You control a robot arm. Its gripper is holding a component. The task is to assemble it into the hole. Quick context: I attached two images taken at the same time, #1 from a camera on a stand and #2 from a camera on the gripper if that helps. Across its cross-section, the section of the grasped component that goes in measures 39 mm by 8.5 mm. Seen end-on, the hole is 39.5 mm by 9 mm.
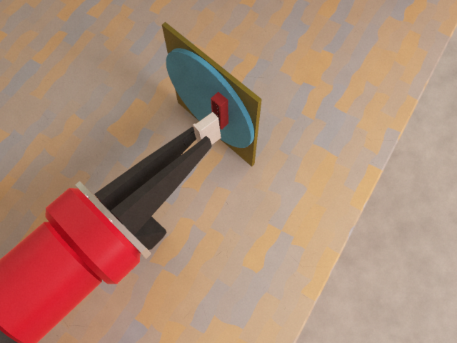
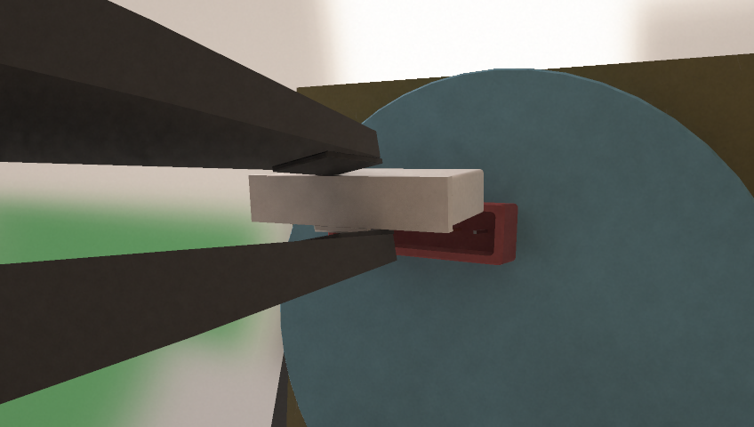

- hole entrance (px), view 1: (216, 114)
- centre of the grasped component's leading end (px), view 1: (217, 125)
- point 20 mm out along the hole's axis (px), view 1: (200, 128)
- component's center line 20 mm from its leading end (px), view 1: (199, 138)
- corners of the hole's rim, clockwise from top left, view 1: (211, 100), (219, 106), (220, 128), (213, 122)
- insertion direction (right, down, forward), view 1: [0.70, -0.66, 0.28]
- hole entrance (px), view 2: (407, 227)
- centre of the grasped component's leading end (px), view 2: (393, 189)
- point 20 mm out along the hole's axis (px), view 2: (360, 232)
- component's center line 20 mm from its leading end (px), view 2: (343, 200)
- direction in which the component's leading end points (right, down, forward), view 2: [0.47, -0.15, 0.87]
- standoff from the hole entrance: 7.4 mm
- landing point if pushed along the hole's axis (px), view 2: (409, 189)
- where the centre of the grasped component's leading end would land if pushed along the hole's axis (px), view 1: (222, 120)

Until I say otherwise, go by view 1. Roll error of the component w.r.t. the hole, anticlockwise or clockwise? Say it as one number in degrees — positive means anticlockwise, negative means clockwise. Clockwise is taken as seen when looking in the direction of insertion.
0.6

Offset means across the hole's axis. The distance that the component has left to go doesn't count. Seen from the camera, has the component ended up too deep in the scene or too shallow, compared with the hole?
Too shallow

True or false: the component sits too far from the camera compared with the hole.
False

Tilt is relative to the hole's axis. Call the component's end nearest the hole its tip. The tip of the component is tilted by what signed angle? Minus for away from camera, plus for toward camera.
+4.7°

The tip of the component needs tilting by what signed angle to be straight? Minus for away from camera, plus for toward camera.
-4.7°

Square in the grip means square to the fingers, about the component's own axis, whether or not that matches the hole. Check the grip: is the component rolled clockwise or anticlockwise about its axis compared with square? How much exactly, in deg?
clockwise, 12.4°
